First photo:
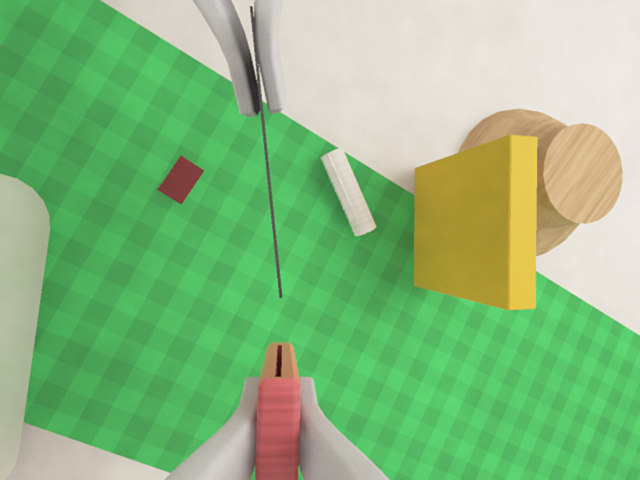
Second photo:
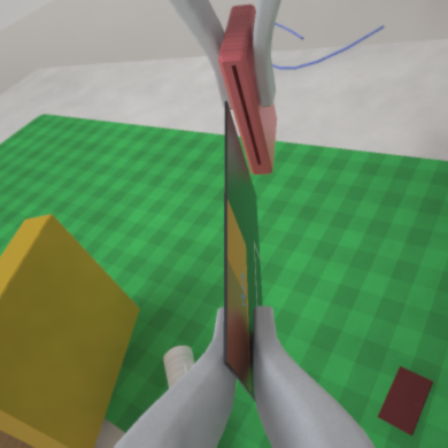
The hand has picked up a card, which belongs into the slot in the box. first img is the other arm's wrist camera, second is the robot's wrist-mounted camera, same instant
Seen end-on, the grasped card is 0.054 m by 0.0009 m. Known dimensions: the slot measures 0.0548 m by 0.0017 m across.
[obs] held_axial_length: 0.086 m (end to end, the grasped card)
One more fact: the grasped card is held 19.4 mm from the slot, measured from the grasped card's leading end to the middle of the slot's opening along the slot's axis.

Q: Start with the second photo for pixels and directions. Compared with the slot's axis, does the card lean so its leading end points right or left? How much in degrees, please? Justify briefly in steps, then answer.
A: Leading end at (242, 153)
50 mm back along its center line: (246, 269)
If it were straight, that would be at (224, 269)
The difference has a component of 21.2 px right
At about 3.22 px/mm, that's 21.2 / 3.22 = 6.6 mm
Its rear end leans asin(6.6 / 50) = 8° that way, so its leading end points left
Answer: left, 8°

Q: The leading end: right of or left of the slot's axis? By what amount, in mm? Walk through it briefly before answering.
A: Leading end at (242, 153), slot at (248, 120)
Gap along the axis ≈ 19.4 mm
Pushed straight in, it lands at (247, 120)
Its miss has a component of 0.5 px left
Scale that way ≈ 2.41 px/mm
Offset = 0.5 / 2.41 = 0.2 mm
Answer: left, 0.2 mm

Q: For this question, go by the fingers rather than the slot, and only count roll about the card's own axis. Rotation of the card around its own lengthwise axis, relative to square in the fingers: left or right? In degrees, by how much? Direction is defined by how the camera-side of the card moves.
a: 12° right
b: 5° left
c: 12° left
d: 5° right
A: c
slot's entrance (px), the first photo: (279, 357)
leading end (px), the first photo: (281, 298)
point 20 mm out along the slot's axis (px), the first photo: (280, 296)
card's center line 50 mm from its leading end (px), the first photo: (266, 155)
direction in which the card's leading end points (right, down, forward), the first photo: [0.12, 0.98, -0.13]
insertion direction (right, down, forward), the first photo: [-0.02, 0.99, -0.12]
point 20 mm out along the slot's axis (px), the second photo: (242, 155)
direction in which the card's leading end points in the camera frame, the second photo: [-0.10, -0.76, 0.64]
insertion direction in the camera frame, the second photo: [0.03, -0.76, 0.65]
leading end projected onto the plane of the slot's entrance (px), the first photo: (279, 357)
